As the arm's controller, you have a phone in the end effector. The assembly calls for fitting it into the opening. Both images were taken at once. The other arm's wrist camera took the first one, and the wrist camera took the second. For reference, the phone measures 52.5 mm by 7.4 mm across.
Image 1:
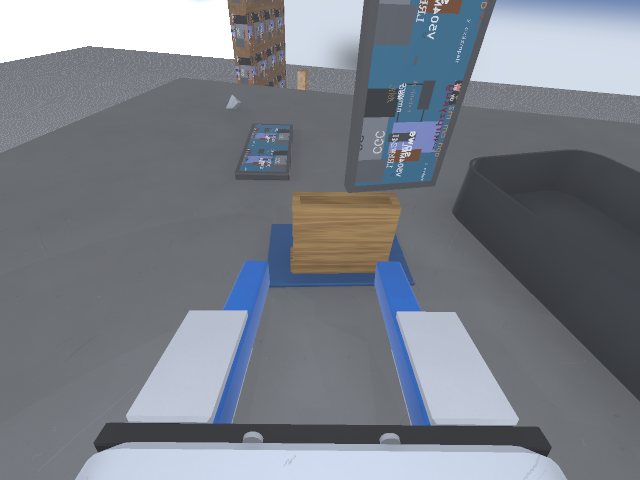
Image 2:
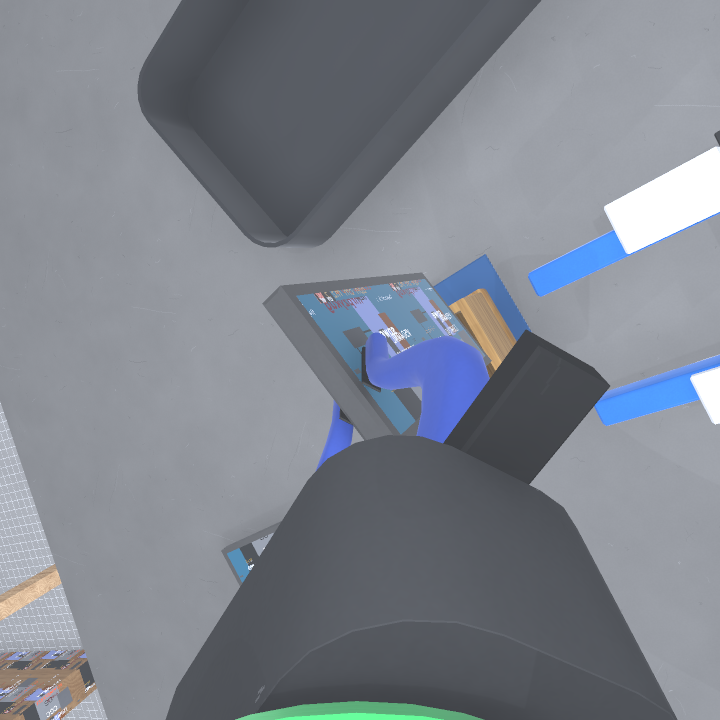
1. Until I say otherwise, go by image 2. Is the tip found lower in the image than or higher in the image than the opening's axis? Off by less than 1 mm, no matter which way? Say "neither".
Higher
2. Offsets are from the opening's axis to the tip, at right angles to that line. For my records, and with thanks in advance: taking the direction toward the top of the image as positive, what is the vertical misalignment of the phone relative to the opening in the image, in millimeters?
+20.7 mm
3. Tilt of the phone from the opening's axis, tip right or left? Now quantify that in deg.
Left, 0.4°
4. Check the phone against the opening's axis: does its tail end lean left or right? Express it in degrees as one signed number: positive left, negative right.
-0.4
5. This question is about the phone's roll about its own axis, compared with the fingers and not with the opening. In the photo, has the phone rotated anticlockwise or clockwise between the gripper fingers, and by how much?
It has rotated 17.6° clockwise between the fingers.
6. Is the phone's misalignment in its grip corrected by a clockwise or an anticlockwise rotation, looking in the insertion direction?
Anticlockwise
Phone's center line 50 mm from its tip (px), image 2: (422, 333)
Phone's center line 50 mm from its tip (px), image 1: (409, 95)
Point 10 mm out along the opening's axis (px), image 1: (347, 185)
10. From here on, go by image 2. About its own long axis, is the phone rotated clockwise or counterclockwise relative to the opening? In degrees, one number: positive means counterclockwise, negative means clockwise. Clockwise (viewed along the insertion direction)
8.0
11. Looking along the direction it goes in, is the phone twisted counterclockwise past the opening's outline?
Yes.
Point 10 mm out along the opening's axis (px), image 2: (476, 366)
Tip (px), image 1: (389, 187)
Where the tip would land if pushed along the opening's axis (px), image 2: (455, 318)
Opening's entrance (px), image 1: (345, 199)
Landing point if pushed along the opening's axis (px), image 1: (386, 200)
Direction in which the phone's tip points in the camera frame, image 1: [-0.04, 0.76, 0.65]
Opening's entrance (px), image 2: (480, 362)
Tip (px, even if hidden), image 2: (451, 320)
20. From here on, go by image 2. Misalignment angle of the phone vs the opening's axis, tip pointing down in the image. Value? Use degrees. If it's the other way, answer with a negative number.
0.2
